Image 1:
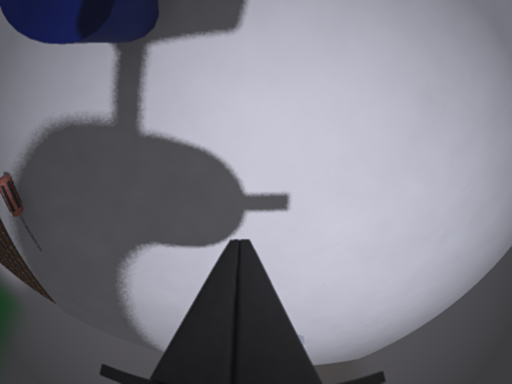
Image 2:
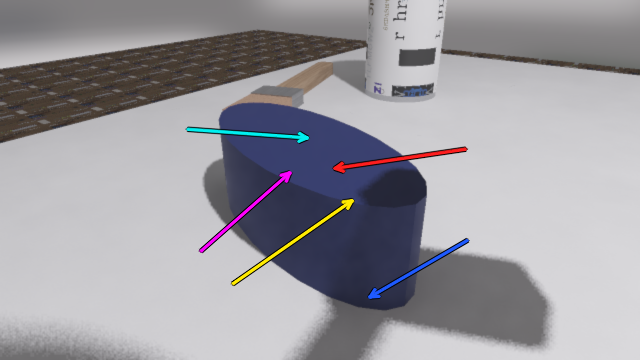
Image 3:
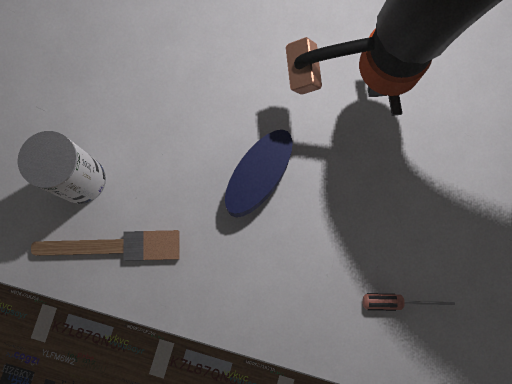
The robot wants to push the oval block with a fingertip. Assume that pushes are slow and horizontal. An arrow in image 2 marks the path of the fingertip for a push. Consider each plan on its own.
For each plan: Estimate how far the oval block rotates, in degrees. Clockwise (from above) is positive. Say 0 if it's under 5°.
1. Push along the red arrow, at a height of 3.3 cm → 21
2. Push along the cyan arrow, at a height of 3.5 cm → 27
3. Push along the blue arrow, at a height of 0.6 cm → 30
